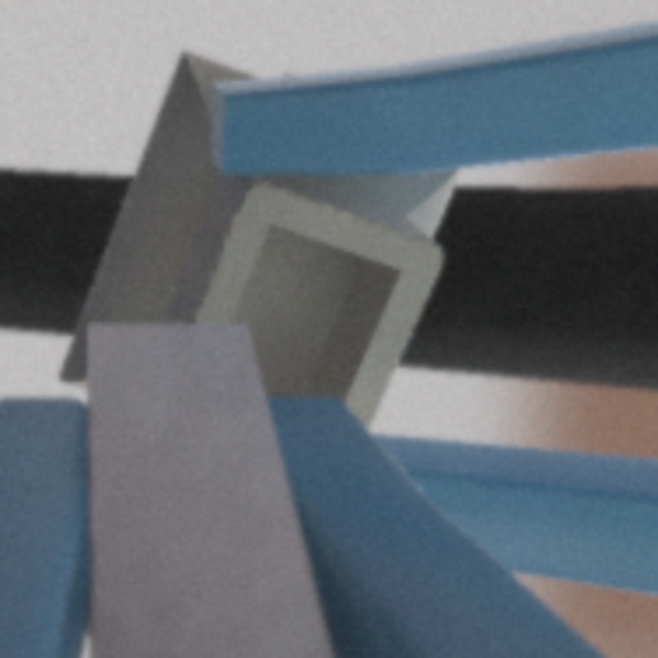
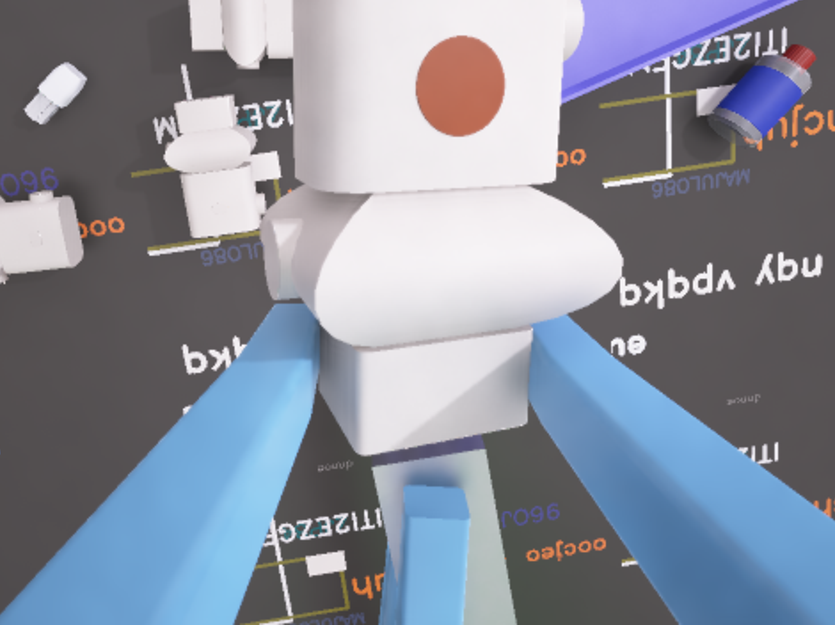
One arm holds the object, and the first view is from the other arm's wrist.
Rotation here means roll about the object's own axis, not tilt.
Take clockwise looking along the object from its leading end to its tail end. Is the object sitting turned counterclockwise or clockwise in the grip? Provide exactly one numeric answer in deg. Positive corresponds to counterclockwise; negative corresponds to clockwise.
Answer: -19.9
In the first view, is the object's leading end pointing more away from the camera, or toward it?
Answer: toward
